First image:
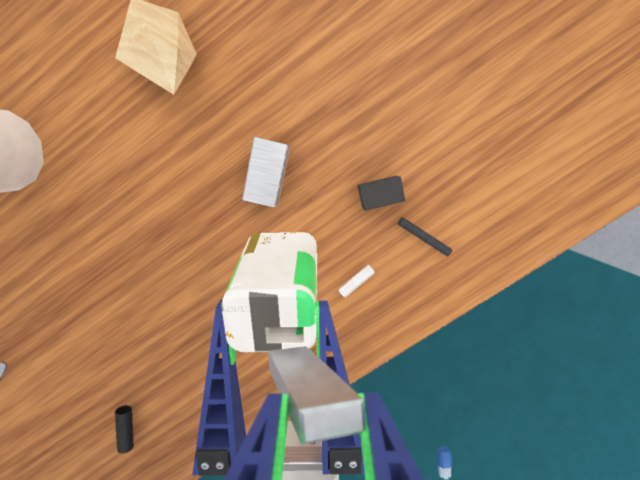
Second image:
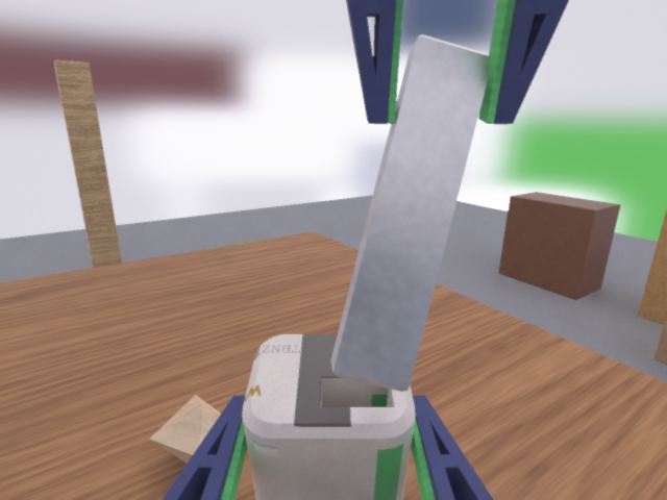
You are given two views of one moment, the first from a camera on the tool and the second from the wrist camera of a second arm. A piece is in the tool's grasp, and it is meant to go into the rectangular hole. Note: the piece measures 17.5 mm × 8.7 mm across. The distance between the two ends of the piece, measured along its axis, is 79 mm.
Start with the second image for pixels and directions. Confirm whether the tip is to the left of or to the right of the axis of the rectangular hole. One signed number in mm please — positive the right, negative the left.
2.4

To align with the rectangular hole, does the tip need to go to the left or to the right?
left

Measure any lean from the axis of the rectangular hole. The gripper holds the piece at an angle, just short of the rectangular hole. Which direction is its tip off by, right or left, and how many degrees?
Left, 11 degrees

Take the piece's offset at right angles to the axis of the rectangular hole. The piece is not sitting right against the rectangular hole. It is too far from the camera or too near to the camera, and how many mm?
Too near to the camera, by 4.6 mm.

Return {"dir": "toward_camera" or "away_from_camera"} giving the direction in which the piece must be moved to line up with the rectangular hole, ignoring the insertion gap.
{"dir": "away_from_camera"}

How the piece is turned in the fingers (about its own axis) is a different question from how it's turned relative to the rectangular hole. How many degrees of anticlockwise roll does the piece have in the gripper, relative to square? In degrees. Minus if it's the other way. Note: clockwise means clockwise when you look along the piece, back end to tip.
4

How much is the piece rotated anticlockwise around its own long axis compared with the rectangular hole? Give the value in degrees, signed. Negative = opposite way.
0

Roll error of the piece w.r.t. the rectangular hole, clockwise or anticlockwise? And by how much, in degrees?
0°

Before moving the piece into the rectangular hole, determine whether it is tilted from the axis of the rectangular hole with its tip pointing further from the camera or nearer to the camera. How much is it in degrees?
30° nearer

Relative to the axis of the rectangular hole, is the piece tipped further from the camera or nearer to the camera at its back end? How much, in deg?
30° further
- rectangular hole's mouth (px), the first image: (284, 335)
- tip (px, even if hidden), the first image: (287, 357)
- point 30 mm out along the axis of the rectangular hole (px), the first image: (278, 382)
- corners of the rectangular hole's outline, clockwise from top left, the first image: (264, 327), (303, 327), (304, 343), (266, 343)
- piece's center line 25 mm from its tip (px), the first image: (297, 371)
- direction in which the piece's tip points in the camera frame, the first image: [-0.23, 0.08, 0.97]
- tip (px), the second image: (367, 378)
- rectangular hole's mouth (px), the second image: (356, 391)
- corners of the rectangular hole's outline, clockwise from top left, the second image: (321, 377), (389, 377), (394, 406), (320, 406)
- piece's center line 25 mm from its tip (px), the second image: (393, 275)
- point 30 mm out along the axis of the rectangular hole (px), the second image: (360, 295)
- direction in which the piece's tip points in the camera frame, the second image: [-0.25, 0.97, 0.01]
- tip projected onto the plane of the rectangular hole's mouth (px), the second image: (365, 407)
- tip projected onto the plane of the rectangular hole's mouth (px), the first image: (289, 343)
